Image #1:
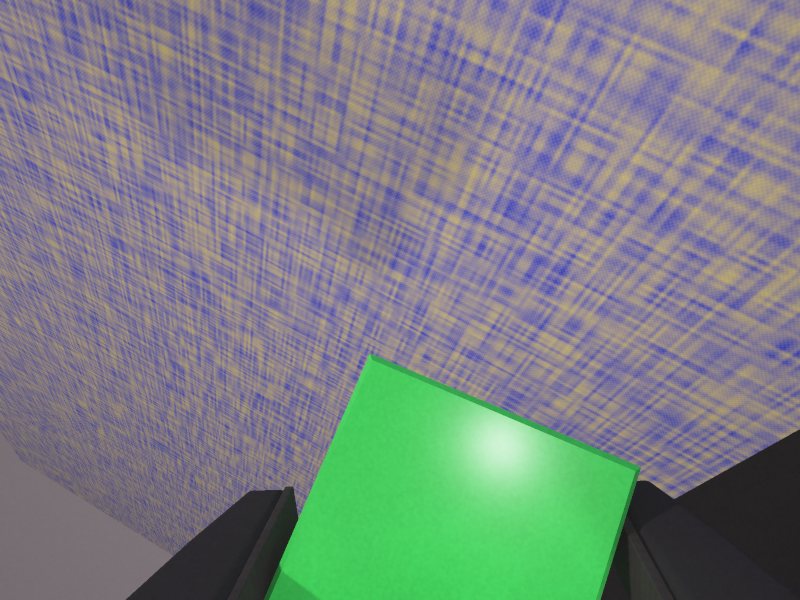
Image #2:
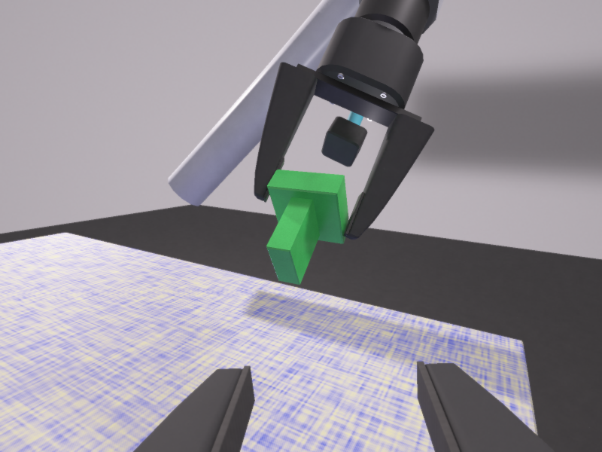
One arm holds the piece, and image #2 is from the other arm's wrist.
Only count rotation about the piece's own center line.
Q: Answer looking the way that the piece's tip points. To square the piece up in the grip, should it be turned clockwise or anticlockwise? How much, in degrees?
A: Anticlockwise, 25°
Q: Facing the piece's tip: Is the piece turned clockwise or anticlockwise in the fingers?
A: Anticlockwise
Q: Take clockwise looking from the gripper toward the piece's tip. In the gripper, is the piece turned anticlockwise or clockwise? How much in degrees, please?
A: Clockwise, 25°
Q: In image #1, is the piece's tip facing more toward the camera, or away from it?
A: Away
